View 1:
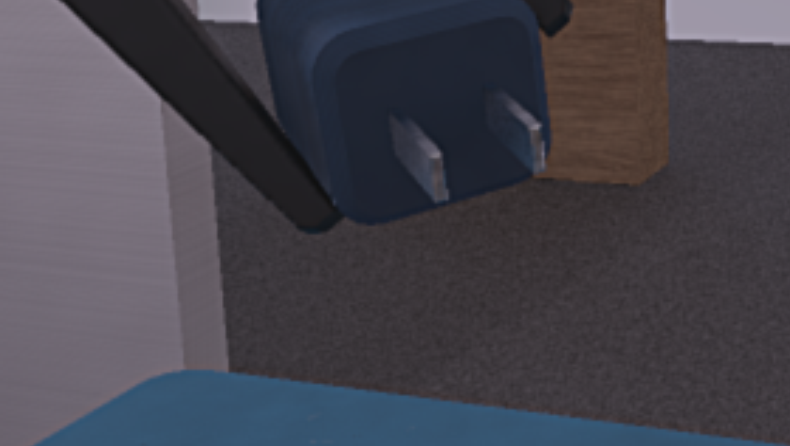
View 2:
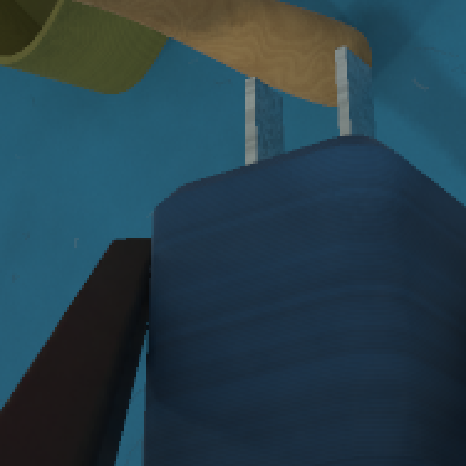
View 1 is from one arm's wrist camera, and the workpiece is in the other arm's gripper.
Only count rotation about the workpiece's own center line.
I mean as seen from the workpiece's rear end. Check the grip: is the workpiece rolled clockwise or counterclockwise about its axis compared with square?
counterclockwise
